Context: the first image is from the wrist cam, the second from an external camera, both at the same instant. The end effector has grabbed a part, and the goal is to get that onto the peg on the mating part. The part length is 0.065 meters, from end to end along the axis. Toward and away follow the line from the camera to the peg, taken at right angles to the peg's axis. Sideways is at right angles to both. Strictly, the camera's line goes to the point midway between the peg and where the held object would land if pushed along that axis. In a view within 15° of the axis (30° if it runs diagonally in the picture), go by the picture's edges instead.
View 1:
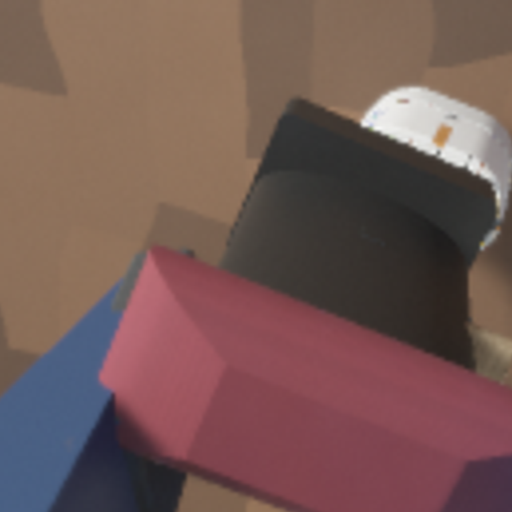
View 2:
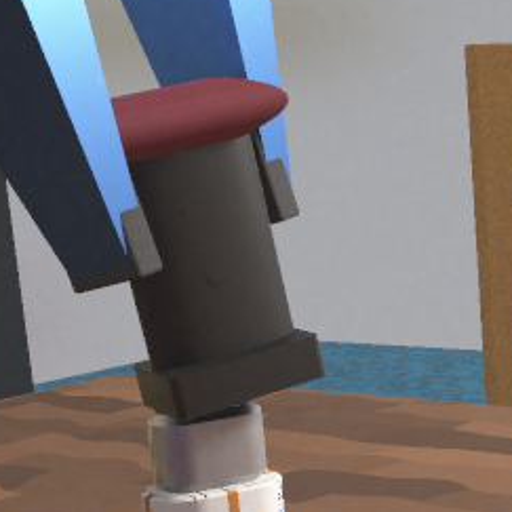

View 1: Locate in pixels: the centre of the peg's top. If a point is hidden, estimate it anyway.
(400,228)
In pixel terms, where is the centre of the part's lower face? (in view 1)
(365,204)
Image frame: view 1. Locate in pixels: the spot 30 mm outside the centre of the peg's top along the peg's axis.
(362,307)
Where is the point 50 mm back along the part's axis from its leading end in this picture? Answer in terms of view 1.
(339,374)
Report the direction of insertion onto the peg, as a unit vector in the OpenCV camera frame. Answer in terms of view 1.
[0.16, -0.24, 0.96]
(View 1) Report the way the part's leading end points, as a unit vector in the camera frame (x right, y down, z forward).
[0.02, -0.29, 0.96]
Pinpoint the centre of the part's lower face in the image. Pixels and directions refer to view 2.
(234,390)
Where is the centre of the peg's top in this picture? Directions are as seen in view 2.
(203,406)
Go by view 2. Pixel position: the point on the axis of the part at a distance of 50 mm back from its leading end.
(179,162)
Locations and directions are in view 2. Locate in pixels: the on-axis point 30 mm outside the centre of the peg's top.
(189,268)
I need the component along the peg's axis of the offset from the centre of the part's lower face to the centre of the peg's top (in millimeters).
2.9 mm
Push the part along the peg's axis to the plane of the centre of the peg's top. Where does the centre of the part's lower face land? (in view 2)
(235,403)
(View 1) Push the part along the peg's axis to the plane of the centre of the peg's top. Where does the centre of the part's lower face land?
(368,198)
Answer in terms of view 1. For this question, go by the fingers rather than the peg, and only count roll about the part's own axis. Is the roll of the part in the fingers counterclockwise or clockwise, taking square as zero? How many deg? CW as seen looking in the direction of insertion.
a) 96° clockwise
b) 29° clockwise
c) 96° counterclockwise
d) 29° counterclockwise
b
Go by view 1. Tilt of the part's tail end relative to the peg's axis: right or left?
right
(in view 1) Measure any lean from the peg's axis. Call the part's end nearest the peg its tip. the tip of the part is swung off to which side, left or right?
left
